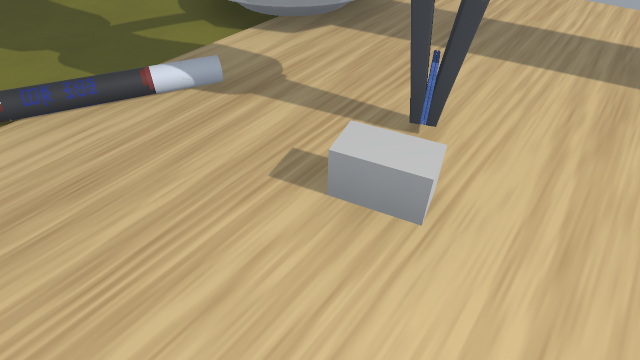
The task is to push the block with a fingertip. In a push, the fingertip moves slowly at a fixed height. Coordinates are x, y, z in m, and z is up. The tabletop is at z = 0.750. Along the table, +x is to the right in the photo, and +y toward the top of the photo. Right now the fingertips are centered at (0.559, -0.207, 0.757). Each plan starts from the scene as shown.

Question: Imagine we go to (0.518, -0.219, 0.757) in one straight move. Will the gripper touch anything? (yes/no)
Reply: no

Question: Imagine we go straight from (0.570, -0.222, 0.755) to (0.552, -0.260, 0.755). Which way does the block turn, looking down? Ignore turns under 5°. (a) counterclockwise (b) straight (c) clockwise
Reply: c

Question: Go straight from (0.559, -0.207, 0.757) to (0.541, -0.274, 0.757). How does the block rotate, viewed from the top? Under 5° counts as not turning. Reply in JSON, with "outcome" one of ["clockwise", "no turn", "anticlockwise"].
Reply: {"outcome": "clockwise"}

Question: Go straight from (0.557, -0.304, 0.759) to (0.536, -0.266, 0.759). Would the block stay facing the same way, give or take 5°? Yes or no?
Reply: No

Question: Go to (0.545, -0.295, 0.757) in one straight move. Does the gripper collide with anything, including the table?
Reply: Yes

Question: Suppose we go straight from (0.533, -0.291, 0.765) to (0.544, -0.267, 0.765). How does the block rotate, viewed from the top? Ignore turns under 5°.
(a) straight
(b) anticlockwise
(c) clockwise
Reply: b

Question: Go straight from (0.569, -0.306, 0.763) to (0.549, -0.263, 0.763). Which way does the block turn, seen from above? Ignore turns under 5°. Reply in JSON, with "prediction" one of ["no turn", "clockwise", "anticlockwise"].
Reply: {"prediction": "anticlockwise"}
